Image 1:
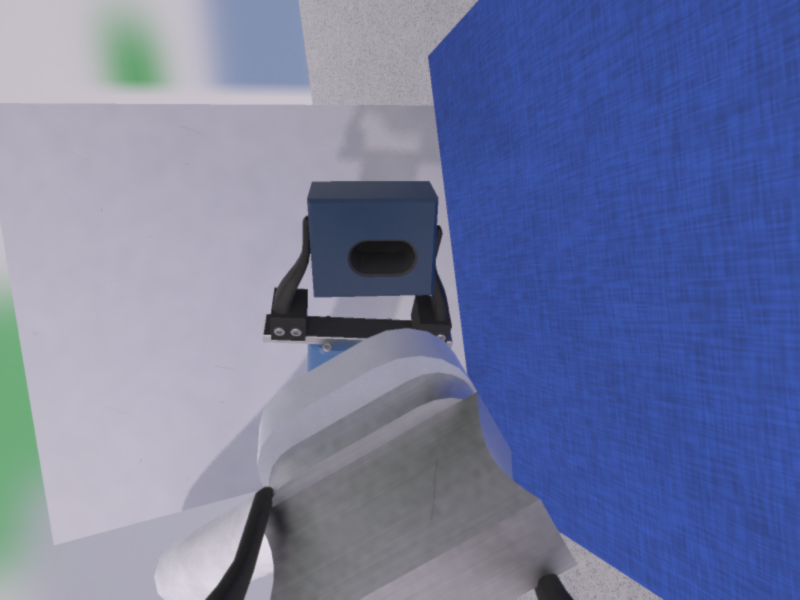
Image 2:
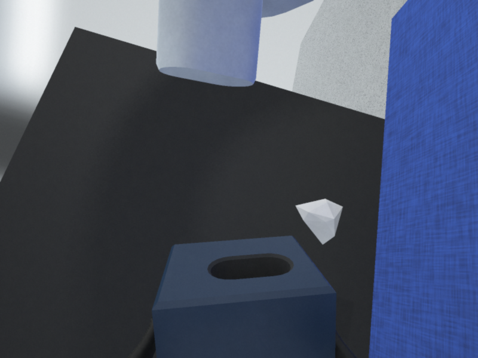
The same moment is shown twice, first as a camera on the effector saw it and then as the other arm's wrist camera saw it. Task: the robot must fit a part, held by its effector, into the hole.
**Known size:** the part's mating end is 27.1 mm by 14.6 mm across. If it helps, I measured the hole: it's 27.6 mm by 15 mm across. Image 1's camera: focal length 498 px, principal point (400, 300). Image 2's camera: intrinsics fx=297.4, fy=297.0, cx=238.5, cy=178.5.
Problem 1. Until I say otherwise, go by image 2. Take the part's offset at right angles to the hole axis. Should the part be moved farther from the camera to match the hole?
Yes

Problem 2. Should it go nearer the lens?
No

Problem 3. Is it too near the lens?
Yes

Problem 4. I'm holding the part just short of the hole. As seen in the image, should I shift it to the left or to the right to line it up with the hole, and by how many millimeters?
To the right, 9.9 mm

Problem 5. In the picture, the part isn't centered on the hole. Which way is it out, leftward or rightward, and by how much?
Leftward, 9.9 mm

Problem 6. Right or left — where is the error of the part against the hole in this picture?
Left

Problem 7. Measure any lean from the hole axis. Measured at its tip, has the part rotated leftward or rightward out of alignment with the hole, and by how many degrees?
Leftward, 7°

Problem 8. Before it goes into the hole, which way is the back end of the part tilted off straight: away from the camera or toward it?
The back end is tilted 2° away from the camera.

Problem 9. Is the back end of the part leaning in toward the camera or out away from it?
away
